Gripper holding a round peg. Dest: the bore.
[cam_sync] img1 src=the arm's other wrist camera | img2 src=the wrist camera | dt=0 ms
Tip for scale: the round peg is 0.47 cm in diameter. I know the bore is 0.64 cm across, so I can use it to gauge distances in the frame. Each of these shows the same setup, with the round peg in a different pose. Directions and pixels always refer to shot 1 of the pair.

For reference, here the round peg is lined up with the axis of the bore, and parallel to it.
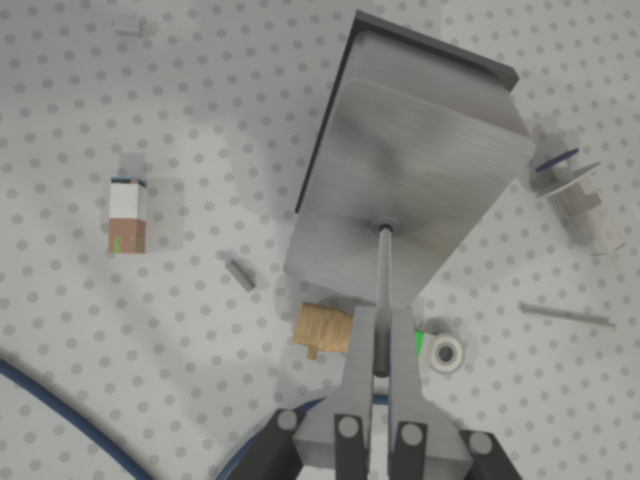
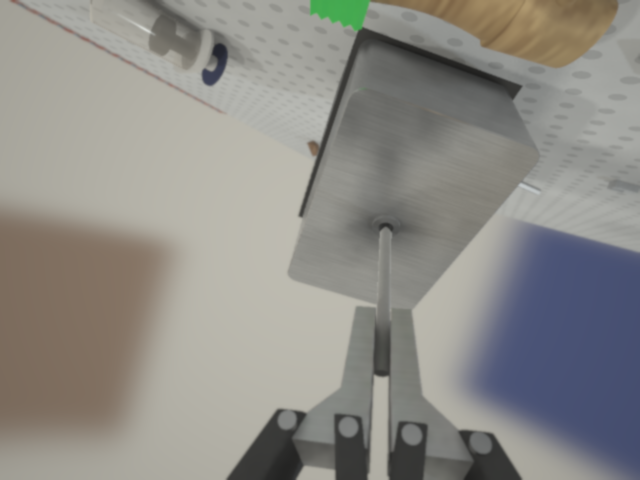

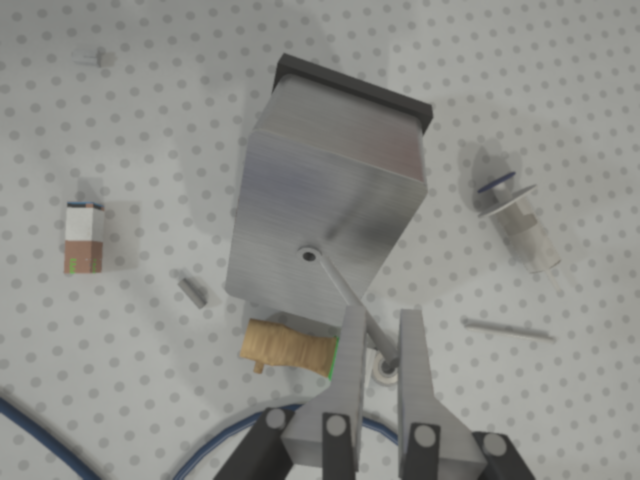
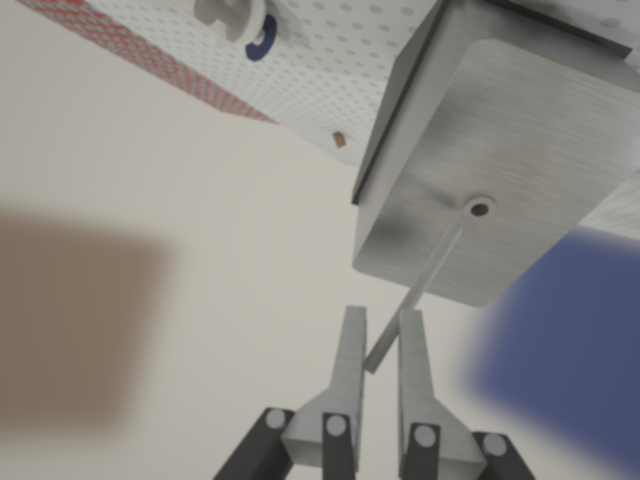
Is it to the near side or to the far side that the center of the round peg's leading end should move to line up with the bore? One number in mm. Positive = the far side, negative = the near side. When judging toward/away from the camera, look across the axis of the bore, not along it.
5
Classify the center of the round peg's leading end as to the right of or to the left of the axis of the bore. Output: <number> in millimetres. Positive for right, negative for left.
6

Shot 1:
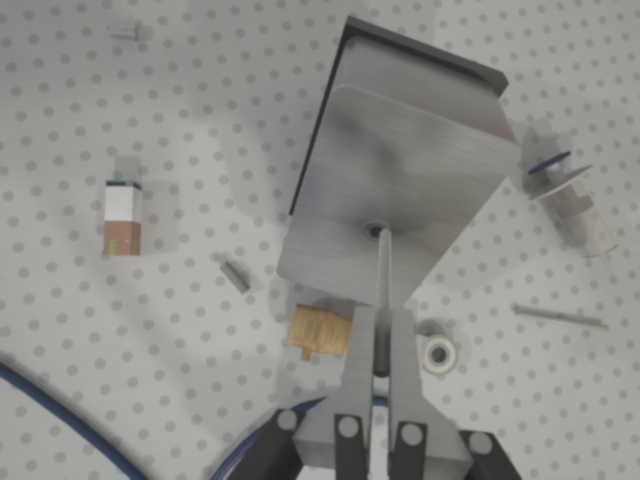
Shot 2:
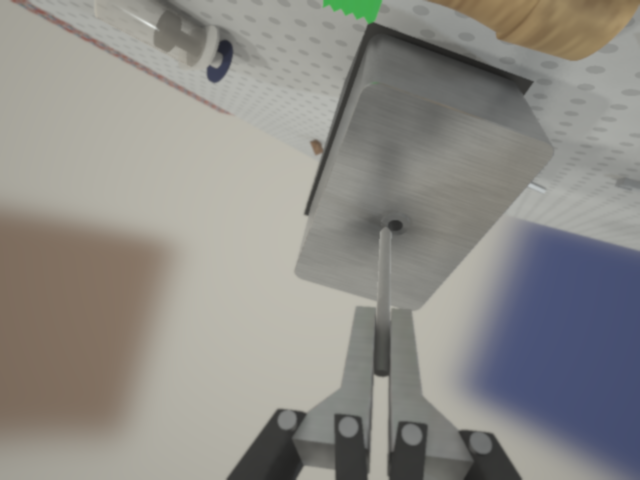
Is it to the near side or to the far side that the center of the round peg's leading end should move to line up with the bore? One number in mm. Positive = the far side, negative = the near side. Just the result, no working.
2
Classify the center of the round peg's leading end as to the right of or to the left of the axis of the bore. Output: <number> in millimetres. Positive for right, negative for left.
4

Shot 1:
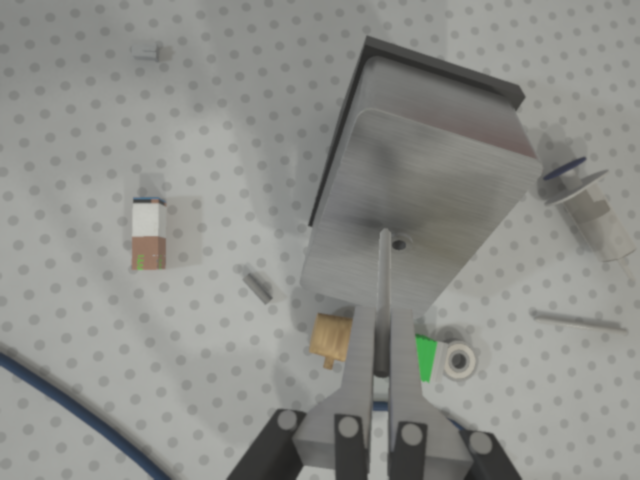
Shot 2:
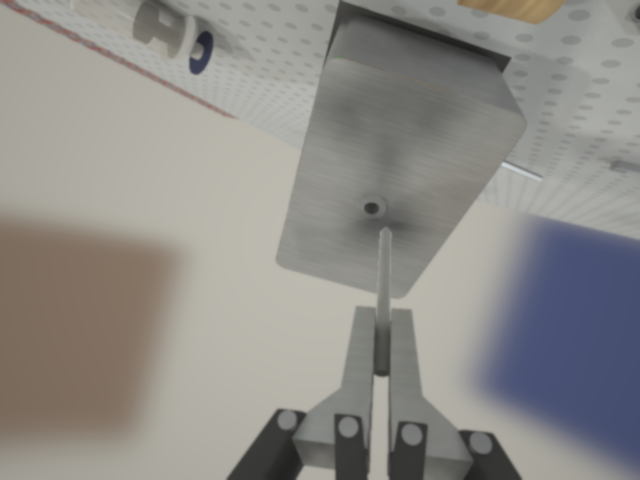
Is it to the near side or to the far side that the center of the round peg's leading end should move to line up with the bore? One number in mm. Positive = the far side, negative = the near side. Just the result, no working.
10
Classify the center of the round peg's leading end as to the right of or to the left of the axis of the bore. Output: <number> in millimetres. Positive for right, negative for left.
-6

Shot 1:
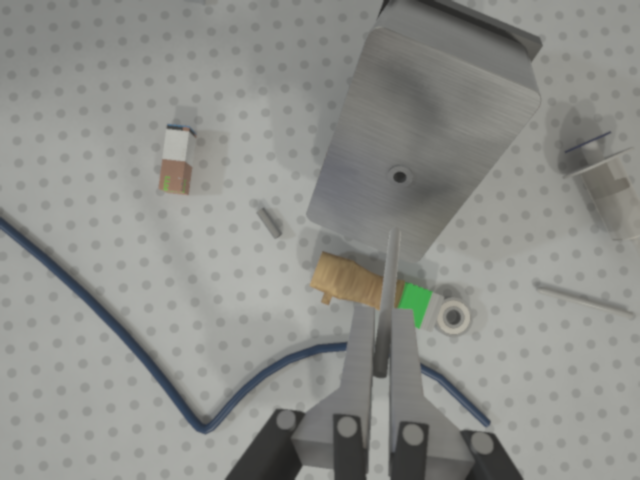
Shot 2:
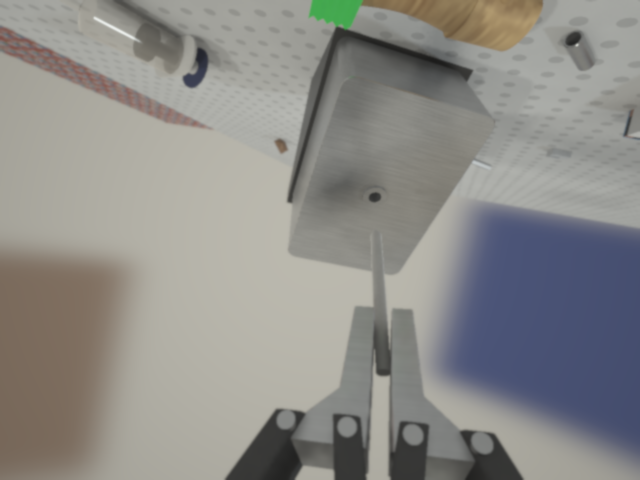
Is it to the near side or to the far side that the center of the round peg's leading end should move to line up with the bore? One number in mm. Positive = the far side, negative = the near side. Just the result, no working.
-5
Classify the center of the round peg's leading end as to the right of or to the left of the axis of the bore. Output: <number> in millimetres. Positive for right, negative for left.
3

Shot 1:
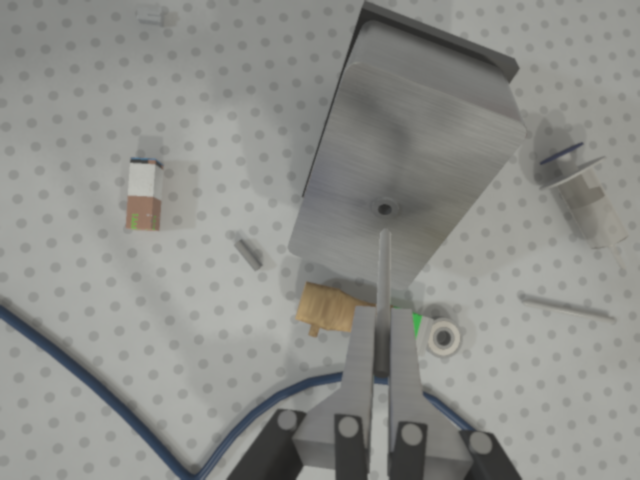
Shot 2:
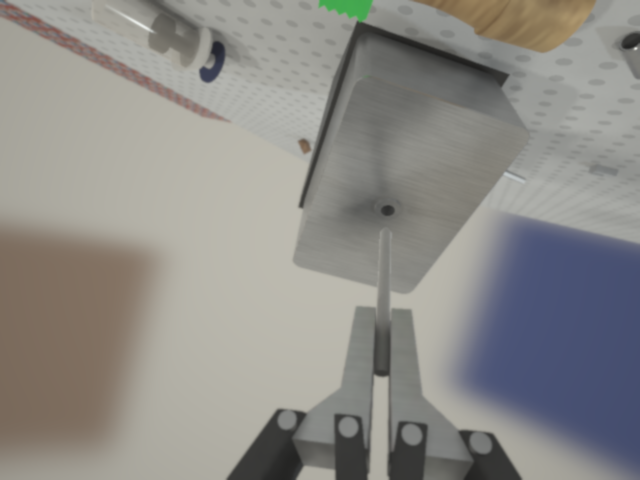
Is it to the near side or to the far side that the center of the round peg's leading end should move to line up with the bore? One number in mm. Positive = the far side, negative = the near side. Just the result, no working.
-1
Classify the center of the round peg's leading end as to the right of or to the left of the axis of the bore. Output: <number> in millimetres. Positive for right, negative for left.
1
